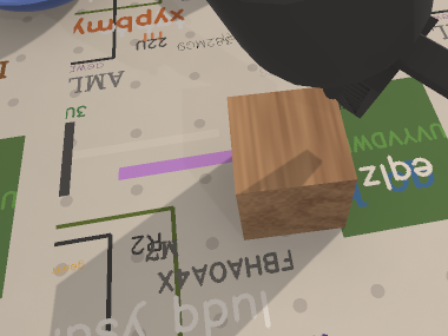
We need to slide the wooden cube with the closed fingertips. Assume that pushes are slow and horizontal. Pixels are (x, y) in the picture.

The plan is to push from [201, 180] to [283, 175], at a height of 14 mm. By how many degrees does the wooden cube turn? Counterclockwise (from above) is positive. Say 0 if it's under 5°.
0
